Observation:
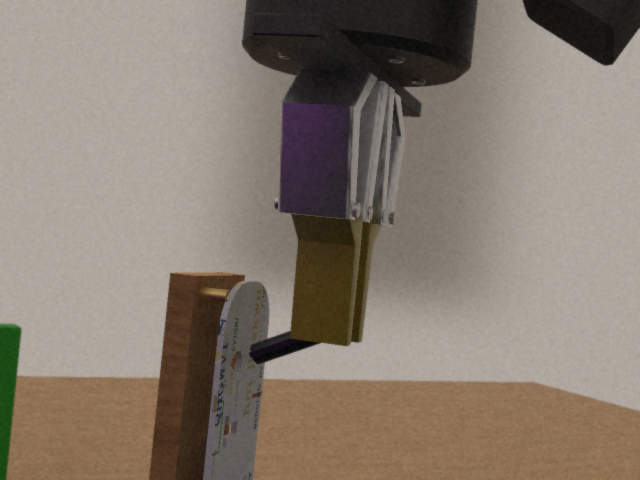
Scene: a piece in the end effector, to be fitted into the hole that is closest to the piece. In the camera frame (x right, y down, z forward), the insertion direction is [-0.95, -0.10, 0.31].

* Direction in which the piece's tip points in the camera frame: [-0.89, 0.34, 0.32]
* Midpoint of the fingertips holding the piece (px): x=326, y=339
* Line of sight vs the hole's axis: 68°
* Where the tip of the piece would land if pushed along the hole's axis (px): x=235, y=351
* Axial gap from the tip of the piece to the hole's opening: 8 mm
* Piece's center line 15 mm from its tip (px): x=293, y=340
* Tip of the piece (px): x=255, y=354
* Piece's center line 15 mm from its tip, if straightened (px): x=296, y=360
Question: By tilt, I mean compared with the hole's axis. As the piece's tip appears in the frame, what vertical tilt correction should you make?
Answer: Tip tilted up
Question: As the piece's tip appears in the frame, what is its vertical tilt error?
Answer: Tip tilted down
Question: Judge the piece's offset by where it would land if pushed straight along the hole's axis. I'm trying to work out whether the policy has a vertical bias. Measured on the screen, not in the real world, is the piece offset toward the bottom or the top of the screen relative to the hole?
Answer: Top
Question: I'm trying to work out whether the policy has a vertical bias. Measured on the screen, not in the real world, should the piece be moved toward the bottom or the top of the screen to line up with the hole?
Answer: Bottom
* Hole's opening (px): x=237, y=361
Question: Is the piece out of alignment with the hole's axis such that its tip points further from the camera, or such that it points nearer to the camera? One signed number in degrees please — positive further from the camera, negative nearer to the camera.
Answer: 7
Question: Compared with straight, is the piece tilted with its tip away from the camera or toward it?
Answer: It's tilted with its tip away from the camera.
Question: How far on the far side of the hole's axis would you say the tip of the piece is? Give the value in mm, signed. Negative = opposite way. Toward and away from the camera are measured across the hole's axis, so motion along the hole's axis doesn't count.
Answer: -4
